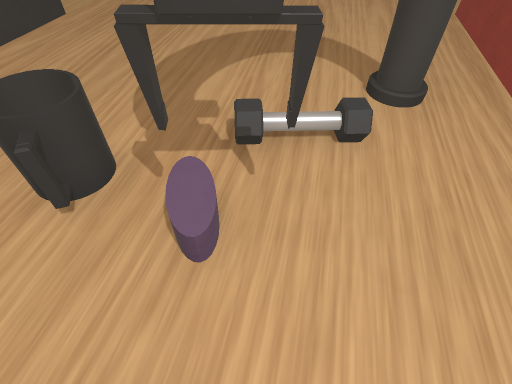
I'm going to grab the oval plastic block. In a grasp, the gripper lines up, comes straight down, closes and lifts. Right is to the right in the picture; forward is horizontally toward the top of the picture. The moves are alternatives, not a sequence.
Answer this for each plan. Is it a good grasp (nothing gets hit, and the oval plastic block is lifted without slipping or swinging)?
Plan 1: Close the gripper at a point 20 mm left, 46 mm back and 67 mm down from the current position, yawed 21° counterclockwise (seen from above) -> Yes
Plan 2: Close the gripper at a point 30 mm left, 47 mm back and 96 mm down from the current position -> Yes
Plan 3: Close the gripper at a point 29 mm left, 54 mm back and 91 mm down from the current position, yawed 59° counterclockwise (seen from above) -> No
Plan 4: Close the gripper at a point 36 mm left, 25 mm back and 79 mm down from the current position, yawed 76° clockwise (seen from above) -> No
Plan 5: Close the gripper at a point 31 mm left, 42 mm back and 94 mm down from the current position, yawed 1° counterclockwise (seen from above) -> Yes
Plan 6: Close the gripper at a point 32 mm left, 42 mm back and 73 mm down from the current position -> Yes
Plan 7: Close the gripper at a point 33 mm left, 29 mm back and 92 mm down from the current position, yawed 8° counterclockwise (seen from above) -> Yes
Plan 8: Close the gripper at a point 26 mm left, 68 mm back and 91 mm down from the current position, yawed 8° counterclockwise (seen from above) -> No
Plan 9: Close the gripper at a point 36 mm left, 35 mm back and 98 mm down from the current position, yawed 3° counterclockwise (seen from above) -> Yes
